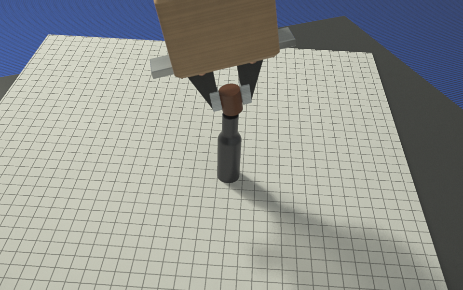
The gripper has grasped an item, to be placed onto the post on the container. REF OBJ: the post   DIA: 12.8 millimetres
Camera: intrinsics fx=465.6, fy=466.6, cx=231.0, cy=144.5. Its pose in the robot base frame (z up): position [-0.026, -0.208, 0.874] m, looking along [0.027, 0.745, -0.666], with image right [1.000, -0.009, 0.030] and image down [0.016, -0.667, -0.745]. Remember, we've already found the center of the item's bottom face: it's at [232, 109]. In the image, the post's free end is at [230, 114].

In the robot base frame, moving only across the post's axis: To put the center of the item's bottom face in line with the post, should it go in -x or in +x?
-x
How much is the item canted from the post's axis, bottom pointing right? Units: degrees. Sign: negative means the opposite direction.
+10
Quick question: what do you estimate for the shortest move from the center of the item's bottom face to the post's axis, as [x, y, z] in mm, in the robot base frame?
[-1.7, -2.1, 0.0]
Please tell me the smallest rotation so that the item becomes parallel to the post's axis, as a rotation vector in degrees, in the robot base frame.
[-1, 10, 0]
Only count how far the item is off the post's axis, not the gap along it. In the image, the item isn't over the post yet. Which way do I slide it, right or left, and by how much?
Left, 1.6 mm
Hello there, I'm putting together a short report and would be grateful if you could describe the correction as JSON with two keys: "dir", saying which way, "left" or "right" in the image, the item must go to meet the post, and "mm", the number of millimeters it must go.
{"dir": "left", "mm": 1.6}
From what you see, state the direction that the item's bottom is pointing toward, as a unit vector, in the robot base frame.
[0.18, 0.02, -0.98]
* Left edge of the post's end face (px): [222, 114]
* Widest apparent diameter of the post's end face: 17 px
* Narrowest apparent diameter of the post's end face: 10 px
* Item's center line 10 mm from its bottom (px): [230, 99]
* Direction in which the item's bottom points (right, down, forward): [0.15, 0.72, 0.68]
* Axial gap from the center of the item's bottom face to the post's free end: 3.3 mm
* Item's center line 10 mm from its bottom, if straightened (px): [233, 98]
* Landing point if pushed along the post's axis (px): [232, 112]
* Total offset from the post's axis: 2.7 mm
